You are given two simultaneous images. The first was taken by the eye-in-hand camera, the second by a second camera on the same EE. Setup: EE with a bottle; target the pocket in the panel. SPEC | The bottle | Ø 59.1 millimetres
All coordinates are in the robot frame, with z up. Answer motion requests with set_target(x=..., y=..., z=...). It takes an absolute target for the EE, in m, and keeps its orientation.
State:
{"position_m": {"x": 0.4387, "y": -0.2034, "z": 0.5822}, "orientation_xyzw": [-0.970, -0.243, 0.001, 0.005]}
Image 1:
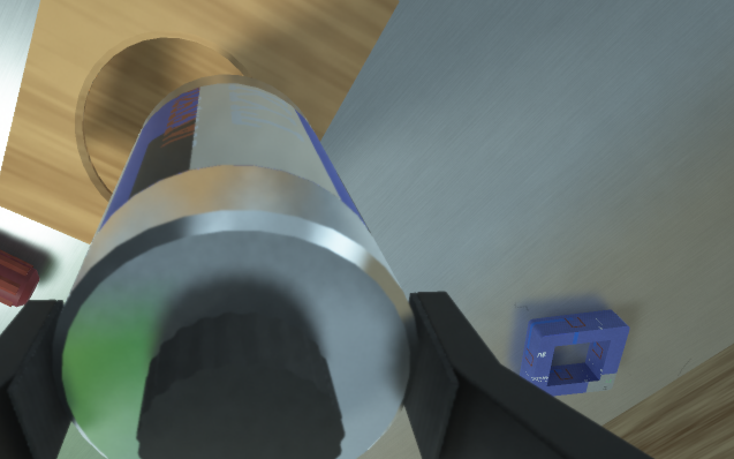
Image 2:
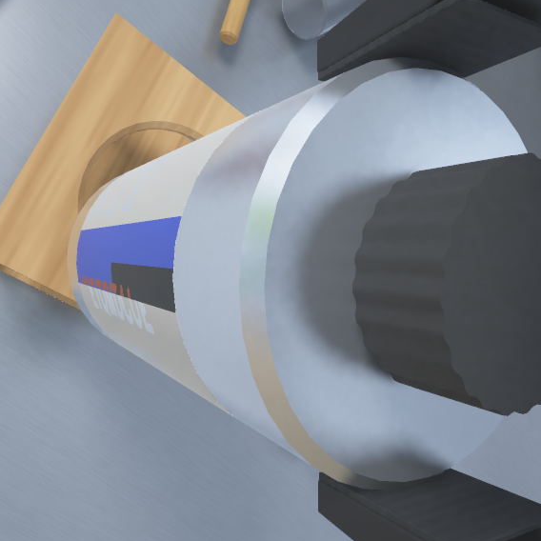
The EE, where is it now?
{"x": 0.4387, "y": -0.2034, "z": 0.5822}
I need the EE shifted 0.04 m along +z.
set_target(x=0.4387, y=-0.2034, z=0.6222)
